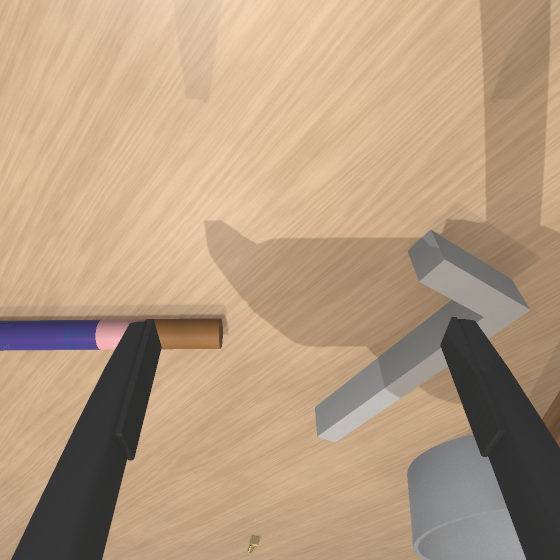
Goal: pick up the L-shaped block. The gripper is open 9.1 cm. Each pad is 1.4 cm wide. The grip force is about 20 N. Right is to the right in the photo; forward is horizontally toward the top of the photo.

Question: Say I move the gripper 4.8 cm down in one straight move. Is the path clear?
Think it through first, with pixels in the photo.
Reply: Path of the gripper's tip: (302, 331) to (296, 241)
Height above the table: 7.0 cm to 2.2 cm
Nothing is in the way.
Answer: Yes.

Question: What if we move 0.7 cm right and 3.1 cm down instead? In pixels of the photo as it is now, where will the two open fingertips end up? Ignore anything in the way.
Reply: (194, 268) and (438, 266)

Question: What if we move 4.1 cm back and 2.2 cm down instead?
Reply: (187, 356) and (403, 354)

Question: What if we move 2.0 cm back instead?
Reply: (169, 370) and (430, 368)

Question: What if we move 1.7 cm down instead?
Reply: (167, 294) and (428, 292)

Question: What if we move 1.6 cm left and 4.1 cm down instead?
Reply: (139, 252) and (373, 251)

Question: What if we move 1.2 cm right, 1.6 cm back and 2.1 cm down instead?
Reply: (209, 318) and (449, 316)

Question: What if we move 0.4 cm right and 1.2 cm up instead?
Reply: (164, 365) and (472, 362)

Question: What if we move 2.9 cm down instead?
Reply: (173, 273) and (421, 271)
